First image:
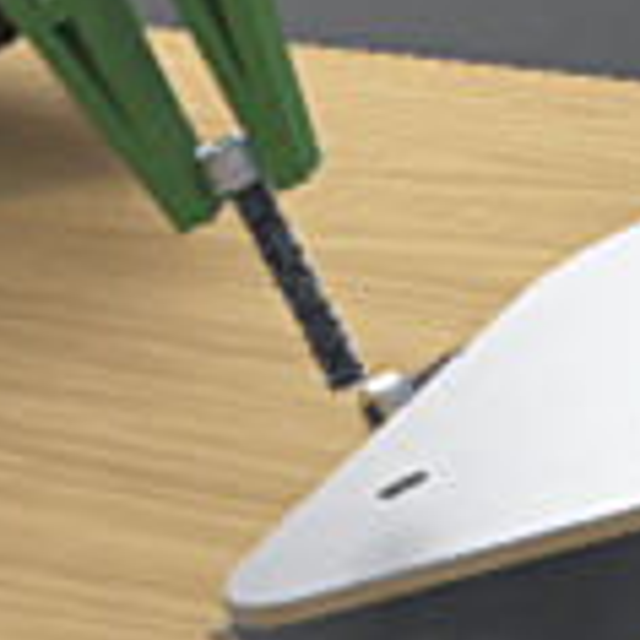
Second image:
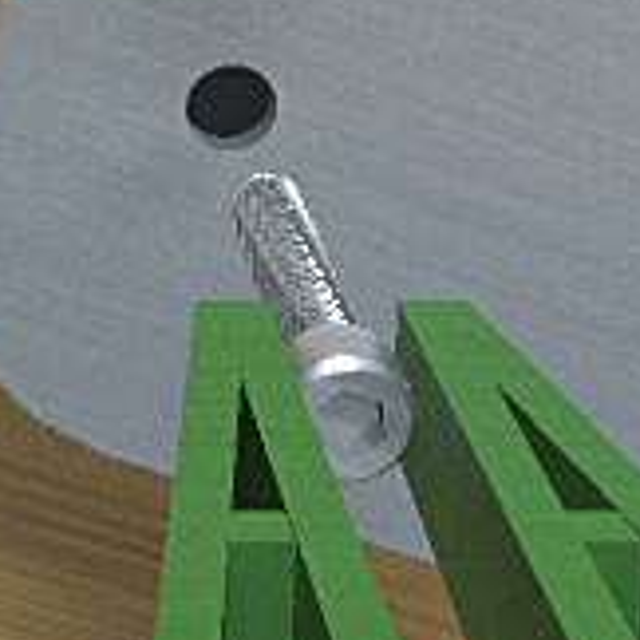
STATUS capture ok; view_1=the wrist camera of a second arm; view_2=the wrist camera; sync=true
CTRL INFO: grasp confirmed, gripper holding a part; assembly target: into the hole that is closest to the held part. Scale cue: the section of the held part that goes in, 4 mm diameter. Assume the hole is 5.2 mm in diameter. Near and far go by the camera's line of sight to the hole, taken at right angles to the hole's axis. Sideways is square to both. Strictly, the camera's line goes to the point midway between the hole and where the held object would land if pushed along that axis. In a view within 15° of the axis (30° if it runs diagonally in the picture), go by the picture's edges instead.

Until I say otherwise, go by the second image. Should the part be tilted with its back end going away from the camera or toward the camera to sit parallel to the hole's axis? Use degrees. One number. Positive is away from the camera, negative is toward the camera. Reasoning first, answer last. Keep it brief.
If it were straight, the part would be seen about 24° from end-on
It's seen about 24° from end-on
Its back end leans 24 - 24 = 0°
Answer: 0

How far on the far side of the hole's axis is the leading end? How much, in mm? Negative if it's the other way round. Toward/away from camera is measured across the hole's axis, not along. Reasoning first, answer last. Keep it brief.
The second image: leading end at [267, 206], hole at [231, 107]
The first image: leading end at [350, 385], hole at [402, 485]
Let g be the gap along the axis, d the offset away from the second image's camera, and s the offset to the right in the second image
s ≈ -0.1 mm
In the second image it looks 5.5 mm out along the axis: 0.38 g + 0.92 d = 5.5
In the first image it looks 10.2 mm out along the axis: 0.97 g - 0.25 d + 0.02 s = 10.2
Solving: g = 10.9 mm, d = 1.5 mm
Answer: 1.5
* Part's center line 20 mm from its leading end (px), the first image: [247, 188]
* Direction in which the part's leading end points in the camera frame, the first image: [0.39, 0.86, 0.33]
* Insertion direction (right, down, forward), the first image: [0.39, 0.86, 0.33]
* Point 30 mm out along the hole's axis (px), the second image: [321, 342]
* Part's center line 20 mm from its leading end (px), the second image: [332, 377]
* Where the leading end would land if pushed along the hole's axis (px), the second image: [237, 130]
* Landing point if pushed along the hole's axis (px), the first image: [404, 489]
